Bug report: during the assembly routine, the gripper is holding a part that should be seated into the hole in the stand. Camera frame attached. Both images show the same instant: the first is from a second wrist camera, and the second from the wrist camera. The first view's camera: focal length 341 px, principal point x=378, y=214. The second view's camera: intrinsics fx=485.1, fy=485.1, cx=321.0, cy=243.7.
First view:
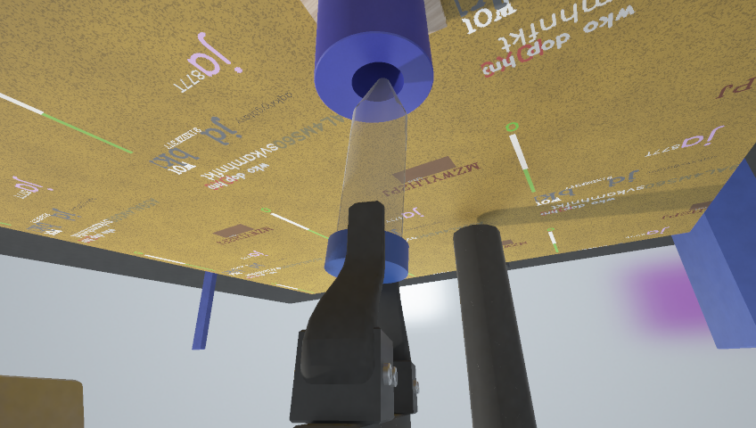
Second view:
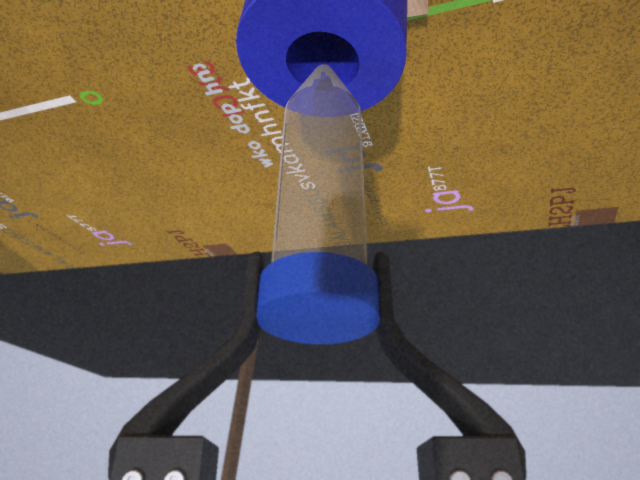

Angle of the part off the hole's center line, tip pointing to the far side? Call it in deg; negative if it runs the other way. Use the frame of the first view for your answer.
3.7
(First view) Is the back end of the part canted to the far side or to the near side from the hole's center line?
Near side
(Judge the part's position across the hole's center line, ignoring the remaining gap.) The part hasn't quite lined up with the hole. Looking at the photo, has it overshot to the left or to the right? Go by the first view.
It has overshot to the right.
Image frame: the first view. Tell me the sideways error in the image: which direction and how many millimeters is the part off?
Right, 2.6 mm
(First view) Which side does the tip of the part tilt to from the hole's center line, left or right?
Right
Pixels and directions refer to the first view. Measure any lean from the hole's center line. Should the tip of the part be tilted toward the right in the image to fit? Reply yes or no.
no
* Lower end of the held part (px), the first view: x=383, y=83
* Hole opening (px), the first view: x=377, y=83
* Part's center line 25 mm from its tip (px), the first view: x=379, y=123
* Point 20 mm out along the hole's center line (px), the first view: x=379, y=116
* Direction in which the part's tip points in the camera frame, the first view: [0.07, -0.89, 0.46]
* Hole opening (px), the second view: x=322, y=63
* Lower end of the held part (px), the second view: x=323, y=72
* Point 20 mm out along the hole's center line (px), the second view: x=316, y=107
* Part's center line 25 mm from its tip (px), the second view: x=322, y=123
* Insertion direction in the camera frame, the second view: [0.10, -0.88, 0.47]
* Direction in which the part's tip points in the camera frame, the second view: [0.02, -0.83, 0.55]
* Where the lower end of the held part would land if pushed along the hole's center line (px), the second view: x=324, y=69
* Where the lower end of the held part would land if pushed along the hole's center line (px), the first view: x=383, y=81
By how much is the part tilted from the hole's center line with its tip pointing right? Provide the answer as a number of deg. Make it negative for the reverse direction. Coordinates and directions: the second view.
-3.9
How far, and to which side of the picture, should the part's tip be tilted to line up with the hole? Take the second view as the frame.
3.9° to the right
